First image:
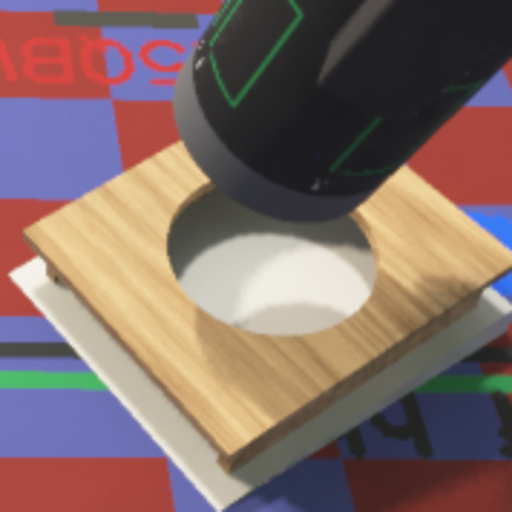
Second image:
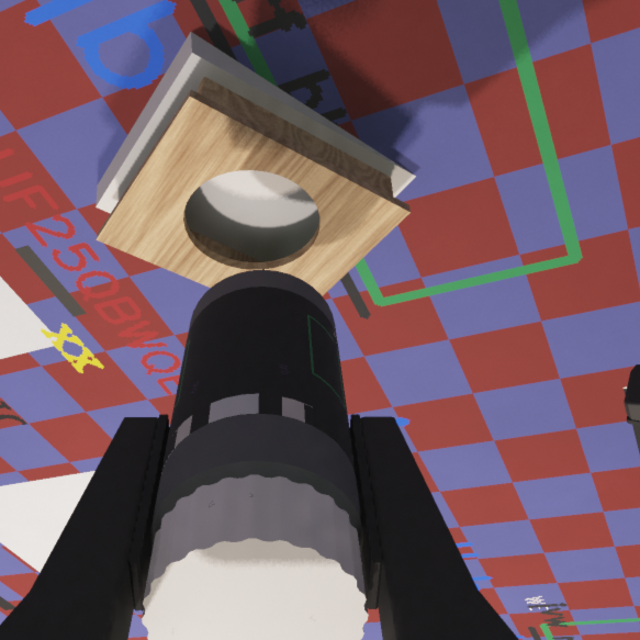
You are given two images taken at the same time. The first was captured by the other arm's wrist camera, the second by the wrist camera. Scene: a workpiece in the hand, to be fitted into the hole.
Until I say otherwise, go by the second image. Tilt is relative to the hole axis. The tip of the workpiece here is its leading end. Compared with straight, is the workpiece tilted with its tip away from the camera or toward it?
It's tilted with its tip away from the camera.
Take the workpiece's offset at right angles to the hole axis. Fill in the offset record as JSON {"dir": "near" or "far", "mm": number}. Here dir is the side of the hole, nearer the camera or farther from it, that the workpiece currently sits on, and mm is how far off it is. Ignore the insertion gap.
{"dir": "far", "mm": 3}
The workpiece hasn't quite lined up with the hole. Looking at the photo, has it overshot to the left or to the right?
It has overshot to the right.
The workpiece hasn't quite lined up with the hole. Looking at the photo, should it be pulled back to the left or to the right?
It should be pulled back to the left.
